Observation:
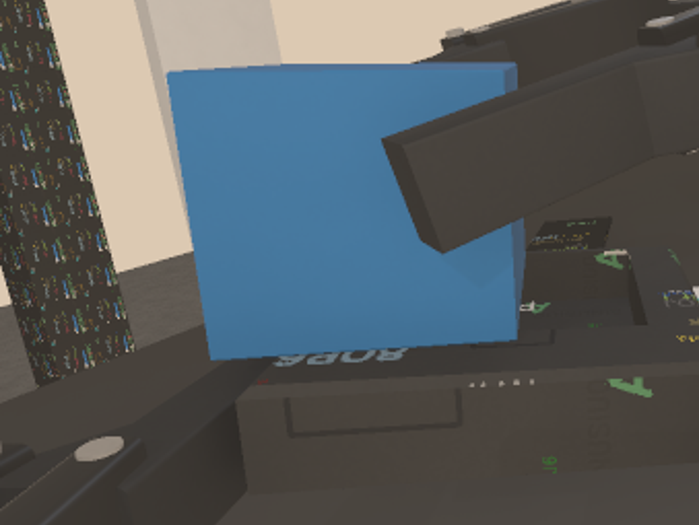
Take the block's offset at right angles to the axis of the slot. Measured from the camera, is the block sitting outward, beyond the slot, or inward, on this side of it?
Inward
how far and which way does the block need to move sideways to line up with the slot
22.4 mm right
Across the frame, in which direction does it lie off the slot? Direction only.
left
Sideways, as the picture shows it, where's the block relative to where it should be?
Too far left
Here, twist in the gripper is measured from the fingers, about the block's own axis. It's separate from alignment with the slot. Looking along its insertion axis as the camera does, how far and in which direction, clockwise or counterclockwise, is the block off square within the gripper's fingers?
It's 30° clockwise off square in the fingers.
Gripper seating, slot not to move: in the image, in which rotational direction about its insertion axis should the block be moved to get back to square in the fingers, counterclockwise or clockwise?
Counterclockwise
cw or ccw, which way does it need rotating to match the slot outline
cw
